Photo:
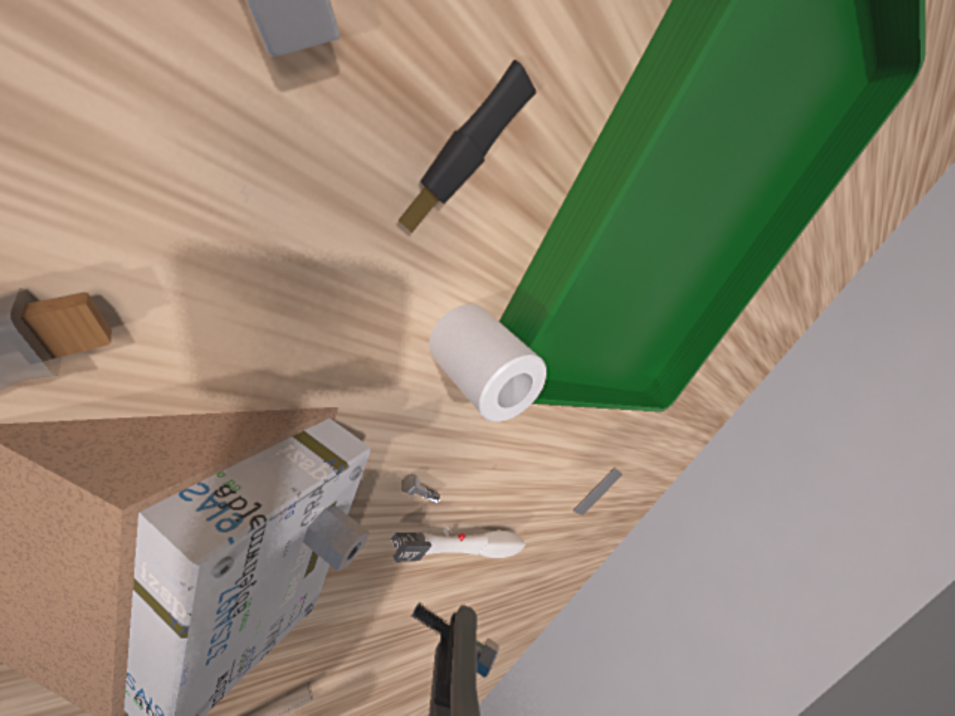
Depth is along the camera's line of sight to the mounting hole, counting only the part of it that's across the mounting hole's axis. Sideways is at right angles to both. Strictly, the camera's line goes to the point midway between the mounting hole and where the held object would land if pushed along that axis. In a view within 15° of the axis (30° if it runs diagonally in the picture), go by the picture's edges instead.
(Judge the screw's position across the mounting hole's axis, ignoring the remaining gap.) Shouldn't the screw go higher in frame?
Yes

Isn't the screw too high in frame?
No

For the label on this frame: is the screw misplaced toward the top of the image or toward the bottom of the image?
Bottom

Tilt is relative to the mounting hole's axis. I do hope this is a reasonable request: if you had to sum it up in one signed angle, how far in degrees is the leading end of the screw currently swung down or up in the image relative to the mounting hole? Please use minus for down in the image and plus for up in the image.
-5°

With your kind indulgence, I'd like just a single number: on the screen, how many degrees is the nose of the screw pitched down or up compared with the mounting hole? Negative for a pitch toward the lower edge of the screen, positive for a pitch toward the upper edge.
-5°

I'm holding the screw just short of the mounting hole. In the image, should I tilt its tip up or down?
Up
